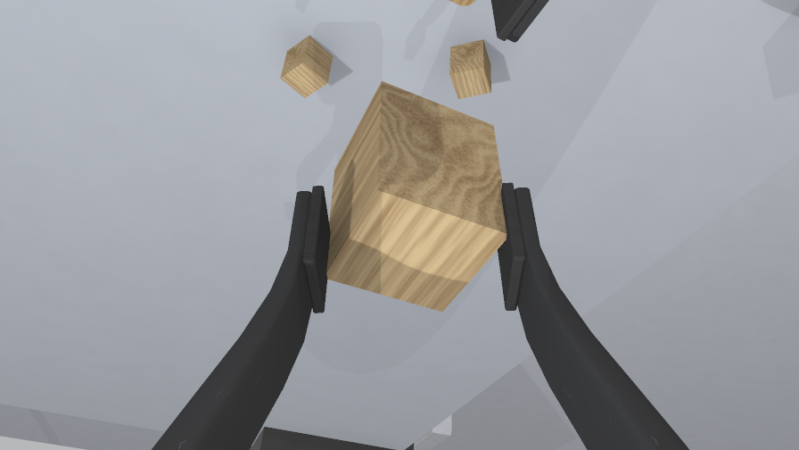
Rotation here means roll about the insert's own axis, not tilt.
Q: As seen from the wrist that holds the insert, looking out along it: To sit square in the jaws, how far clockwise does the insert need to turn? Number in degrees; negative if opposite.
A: -26.6
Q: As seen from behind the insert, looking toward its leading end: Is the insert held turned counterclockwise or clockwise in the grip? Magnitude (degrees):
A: 26.6° clockwise
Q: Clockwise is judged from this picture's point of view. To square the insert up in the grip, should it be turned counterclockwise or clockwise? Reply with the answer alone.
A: counterclockwise
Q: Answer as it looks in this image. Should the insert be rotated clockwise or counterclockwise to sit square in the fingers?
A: counterclockwise
